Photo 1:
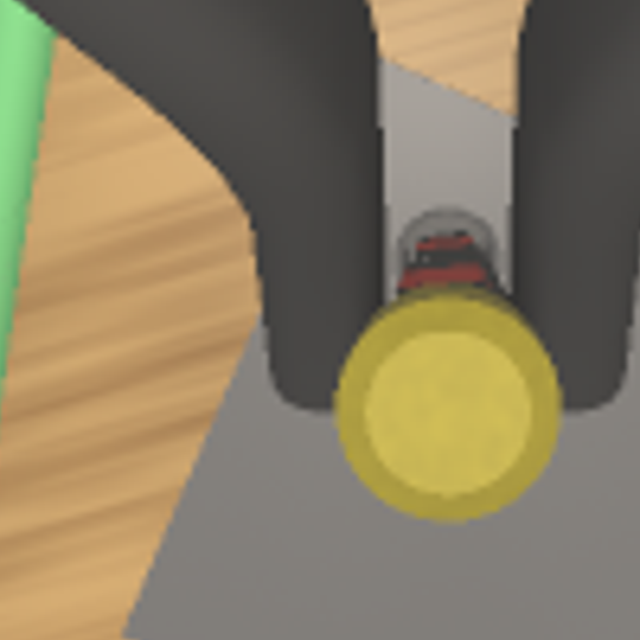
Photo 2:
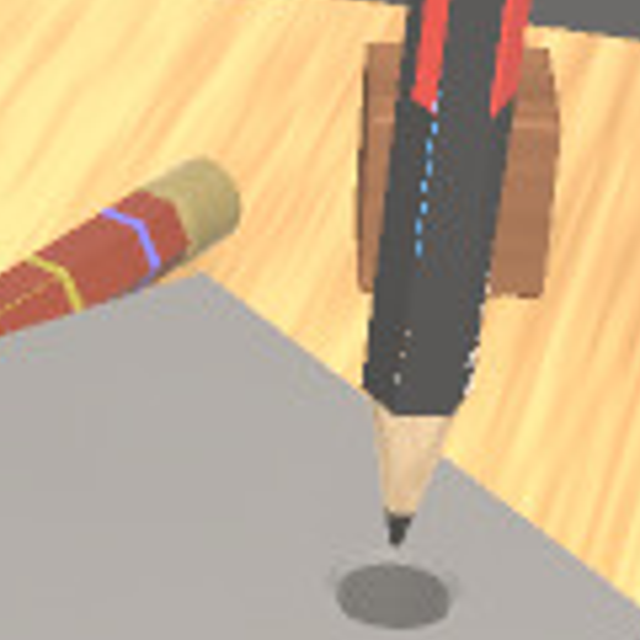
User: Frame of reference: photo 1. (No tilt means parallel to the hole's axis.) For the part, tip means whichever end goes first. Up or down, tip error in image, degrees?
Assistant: Down 3°
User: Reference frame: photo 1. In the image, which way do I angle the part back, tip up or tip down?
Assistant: Tip up
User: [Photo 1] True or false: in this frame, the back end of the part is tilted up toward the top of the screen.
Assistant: True
